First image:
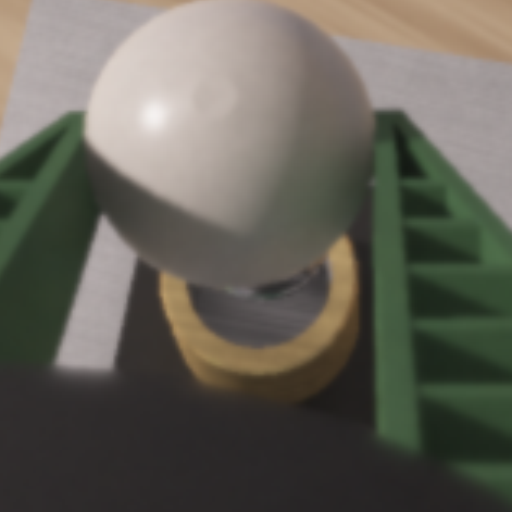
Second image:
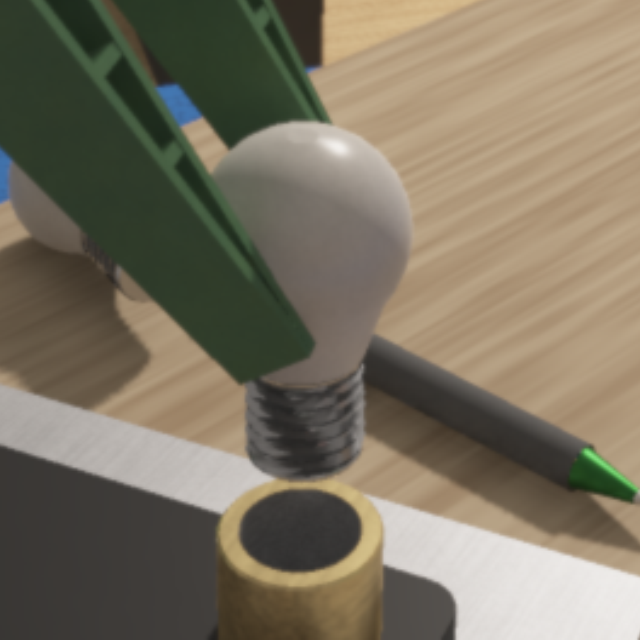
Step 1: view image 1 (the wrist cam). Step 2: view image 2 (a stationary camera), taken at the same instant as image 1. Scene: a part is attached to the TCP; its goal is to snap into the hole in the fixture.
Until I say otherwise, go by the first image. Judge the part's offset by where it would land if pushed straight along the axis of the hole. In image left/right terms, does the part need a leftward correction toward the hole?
Yes
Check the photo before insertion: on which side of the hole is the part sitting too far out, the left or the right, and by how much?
The right, 1.3 mm
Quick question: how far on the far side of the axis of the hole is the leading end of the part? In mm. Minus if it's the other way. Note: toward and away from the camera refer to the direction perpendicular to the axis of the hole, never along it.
0.5
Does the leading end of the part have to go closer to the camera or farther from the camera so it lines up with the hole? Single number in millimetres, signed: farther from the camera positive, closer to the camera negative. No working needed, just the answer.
-0.5
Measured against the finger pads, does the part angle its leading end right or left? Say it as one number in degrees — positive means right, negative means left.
3
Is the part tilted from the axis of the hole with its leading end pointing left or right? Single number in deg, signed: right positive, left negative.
2
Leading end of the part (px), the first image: (263, 232)
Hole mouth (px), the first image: (258, 276)
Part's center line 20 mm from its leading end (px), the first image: (242, 174)
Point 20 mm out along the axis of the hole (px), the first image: (247, 221)
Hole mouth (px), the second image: (300, 529)
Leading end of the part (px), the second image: (305, 448)
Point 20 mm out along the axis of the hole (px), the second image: (301, 395)
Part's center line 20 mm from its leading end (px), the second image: (303, 303)
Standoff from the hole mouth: 13.3 mm
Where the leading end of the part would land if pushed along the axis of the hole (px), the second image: (304, 536)
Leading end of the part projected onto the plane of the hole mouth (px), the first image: (270, 269)
